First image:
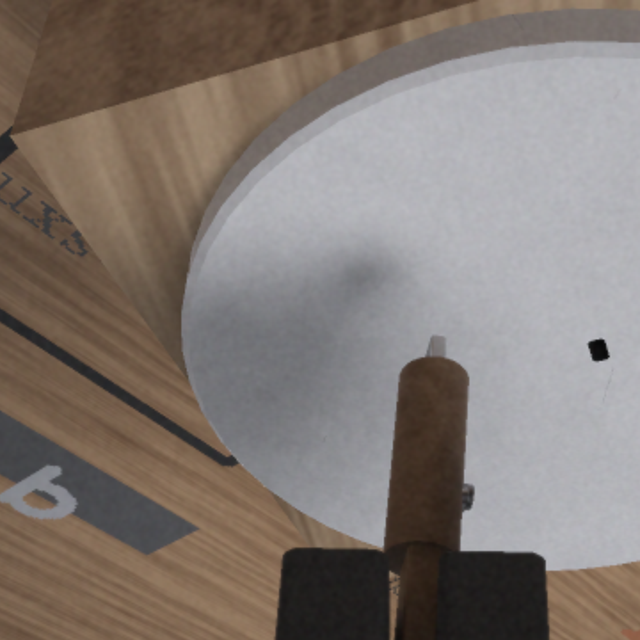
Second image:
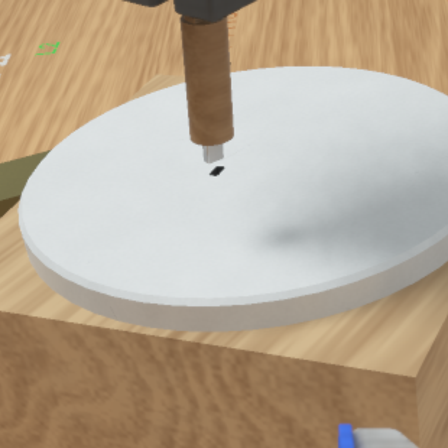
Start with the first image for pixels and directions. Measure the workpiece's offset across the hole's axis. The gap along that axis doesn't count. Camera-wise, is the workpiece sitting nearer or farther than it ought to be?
nearer
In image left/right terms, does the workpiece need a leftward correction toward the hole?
No
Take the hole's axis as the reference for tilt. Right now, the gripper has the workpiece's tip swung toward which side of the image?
Right
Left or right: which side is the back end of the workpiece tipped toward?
Left
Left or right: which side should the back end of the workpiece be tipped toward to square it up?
Right
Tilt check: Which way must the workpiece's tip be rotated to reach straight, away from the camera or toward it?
The tip must be rotated 4° away from the camera.
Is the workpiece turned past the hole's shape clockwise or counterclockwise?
clockwise
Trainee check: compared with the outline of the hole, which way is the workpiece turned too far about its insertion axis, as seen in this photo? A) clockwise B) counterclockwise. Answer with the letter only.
A
